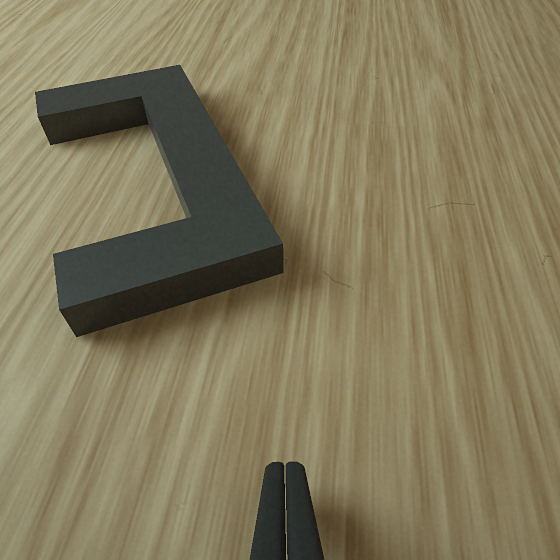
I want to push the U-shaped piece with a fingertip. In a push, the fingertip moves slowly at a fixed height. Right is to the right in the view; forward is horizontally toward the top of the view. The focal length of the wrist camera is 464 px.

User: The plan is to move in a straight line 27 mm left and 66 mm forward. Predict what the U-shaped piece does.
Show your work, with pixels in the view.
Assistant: The push goes from [284, 473] to [197, 255].
In the view, it goes mostly up.
The center of mass is at [162, 163].
The push's line passes through the center of mass.
Pushing up, through the center of mass, slides it with almost no turn.
Answer: It slides along with almost no turn.
